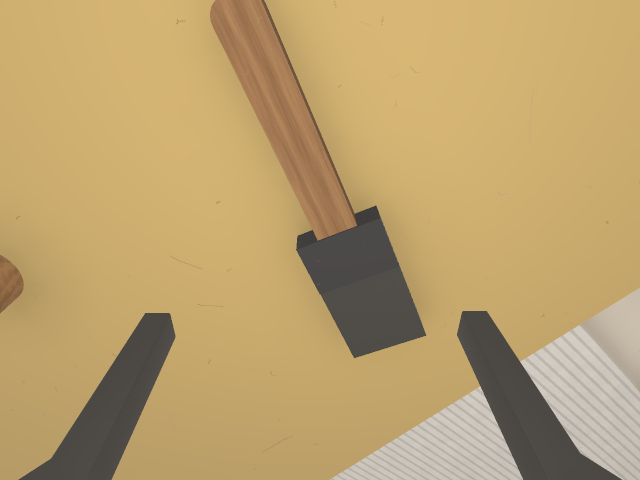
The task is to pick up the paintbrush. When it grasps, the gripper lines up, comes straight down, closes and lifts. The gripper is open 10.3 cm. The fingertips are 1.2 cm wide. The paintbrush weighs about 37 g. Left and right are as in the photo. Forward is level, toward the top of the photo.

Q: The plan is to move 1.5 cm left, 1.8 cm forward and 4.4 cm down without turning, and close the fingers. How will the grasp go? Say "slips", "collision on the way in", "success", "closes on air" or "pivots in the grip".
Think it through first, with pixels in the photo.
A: Open fingertips: [163, 226] and [400, 225]
Their height above the table: 0.6 cm
Way in: clear.
The fingers overlap it by 0.7 cm from their tips.
Width at the pads: 3.2 cm
Once gripped, the pads press on it about 15° from head-on.
Weight: about 37 g
Center of mass: [337, 229], 0.3 cm horizontally from the middle of where it's gripped
The pads can hold that.
Answer: success

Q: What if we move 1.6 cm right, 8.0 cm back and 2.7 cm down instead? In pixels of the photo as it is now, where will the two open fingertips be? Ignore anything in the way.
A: [248, 409] and [446, 407]

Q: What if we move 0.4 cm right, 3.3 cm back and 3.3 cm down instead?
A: [217, 331] and [433, 329]
